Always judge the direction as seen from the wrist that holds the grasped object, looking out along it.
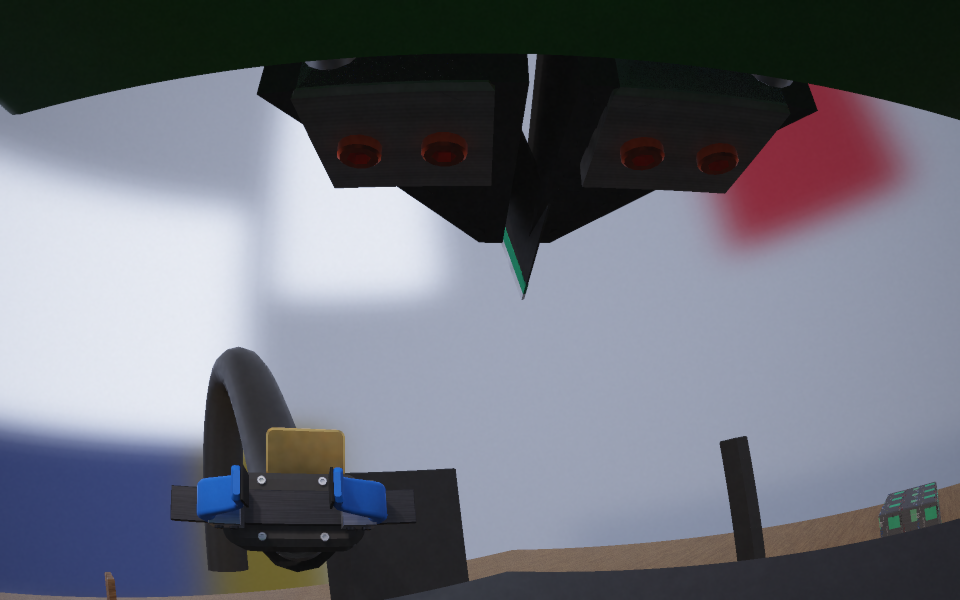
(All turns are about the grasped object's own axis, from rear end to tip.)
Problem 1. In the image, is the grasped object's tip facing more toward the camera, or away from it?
Away

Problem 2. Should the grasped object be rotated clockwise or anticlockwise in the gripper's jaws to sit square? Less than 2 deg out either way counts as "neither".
Clockwise
